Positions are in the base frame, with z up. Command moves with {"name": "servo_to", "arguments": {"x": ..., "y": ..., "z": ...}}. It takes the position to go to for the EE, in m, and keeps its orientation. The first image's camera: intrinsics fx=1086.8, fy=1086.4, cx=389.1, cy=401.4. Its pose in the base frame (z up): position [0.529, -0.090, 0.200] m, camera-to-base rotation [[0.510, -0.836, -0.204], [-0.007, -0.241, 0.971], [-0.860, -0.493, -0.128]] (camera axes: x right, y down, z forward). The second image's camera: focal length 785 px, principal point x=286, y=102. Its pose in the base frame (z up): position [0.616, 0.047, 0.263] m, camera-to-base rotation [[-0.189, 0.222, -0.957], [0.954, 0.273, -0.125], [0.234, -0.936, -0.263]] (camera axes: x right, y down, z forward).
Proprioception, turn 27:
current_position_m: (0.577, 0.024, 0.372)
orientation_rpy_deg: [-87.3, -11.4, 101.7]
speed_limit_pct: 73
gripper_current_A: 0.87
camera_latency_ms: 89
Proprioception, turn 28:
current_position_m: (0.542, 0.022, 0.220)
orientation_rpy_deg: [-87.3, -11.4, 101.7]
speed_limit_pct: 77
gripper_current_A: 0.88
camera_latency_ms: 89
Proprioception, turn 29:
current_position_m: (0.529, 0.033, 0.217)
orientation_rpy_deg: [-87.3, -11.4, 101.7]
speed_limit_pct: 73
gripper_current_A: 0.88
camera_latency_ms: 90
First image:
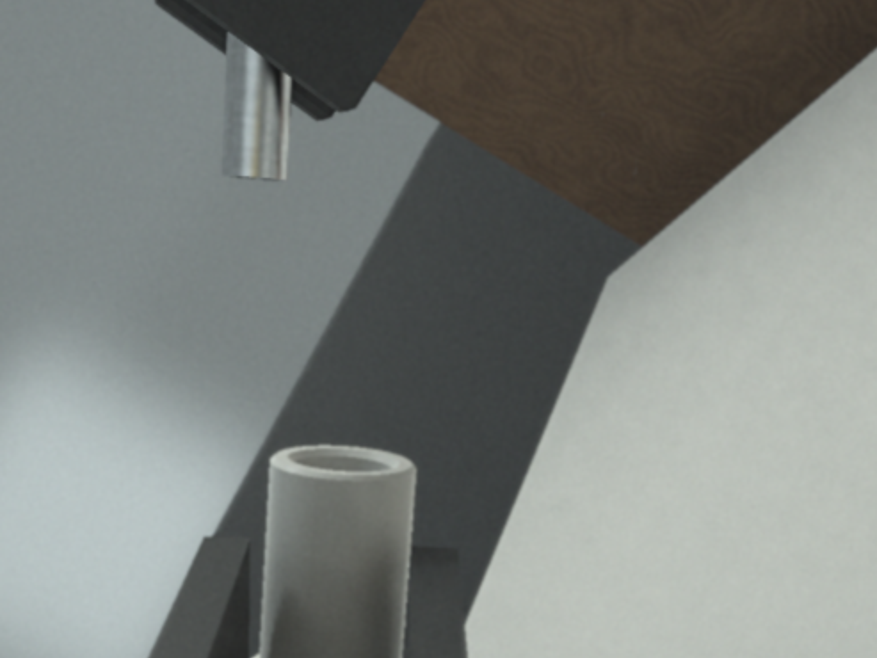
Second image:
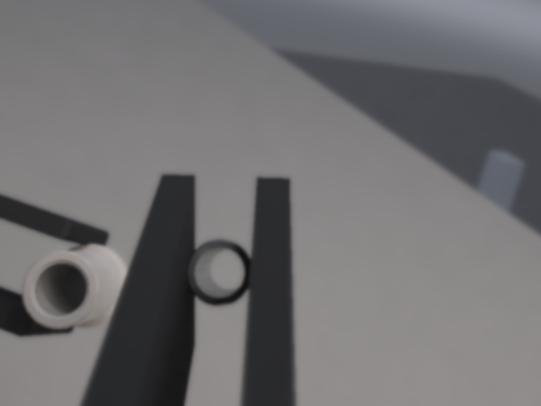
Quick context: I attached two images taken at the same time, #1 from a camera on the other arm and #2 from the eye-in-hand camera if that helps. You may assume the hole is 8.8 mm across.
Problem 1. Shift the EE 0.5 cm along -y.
{"name": "servo_to", "arguments": {"x": 0.529, "y": 0.028, "z": 0.217}}
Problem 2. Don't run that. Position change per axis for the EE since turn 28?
(-0.013, 0.011, -0.003)
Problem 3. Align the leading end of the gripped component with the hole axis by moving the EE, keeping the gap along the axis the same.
{"name": "servo_to", "arguments": {"x": 0.537, "y": 0.006, "z": 0.207}}
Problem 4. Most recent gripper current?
0.88 A
